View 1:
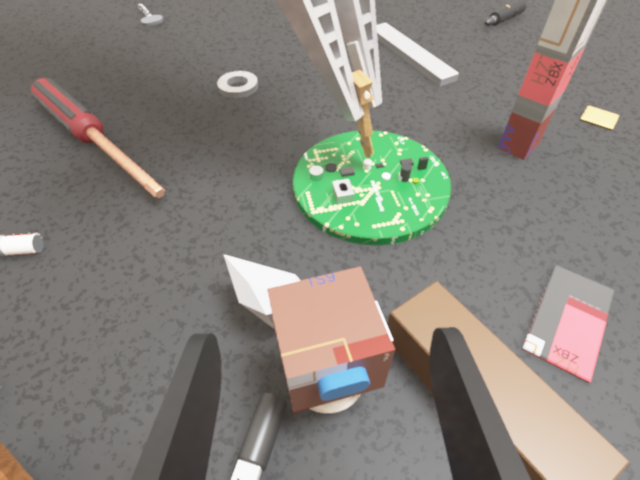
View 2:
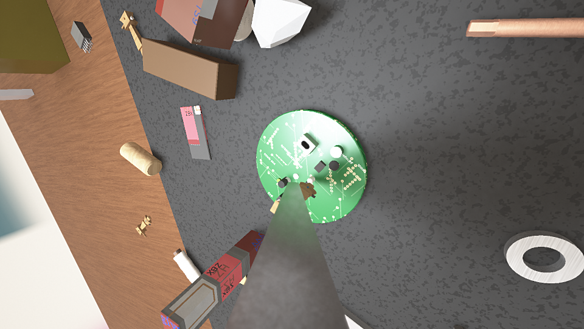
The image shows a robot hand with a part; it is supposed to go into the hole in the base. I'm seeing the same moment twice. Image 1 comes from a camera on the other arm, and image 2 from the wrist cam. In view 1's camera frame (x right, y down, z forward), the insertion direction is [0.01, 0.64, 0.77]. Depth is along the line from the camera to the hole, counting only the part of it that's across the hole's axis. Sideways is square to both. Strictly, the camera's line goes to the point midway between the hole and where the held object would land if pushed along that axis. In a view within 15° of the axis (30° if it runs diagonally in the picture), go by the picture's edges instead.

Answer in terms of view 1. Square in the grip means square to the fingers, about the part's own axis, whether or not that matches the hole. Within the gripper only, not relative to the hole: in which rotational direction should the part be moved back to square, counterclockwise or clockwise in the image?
Counterclockwise

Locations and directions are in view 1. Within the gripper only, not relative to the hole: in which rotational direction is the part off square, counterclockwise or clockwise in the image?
Clockwise

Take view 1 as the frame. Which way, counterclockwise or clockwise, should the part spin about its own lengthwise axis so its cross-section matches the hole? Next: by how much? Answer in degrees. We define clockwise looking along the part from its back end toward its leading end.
Hard to tell from this view: somewhere between 18° clockwise and 10° counterclockwise. A closer look or another angle would help.

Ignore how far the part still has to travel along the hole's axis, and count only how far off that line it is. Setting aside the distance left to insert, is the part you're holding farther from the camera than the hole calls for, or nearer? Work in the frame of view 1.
Farther

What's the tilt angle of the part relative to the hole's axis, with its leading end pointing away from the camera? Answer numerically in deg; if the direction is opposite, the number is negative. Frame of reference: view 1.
+2

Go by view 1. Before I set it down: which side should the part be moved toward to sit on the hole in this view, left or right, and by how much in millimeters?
Left, 12.2 millimeters

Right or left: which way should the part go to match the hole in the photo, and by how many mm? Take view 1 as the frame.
Left, 12.2 mm
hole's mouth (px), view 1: (343, 187)
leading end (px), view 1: (367, 155)
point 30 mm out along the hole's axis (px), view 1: (345, 141)
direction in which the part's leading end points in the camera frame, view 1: [0.16, 0.61, 0.78]
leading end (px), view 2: (310, 185)
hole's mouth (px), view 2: (305, 145)
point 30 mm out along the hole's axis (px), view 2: (283, 157)
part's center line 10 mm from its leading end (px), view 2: (306, 189)
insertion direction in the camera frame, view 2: [0.46, -0.31, 0.83]
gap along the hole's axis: 0.4 mm
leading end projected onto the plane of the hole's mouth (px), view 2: (310, 185)
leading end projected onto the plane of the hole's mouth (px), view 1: (367, 155)
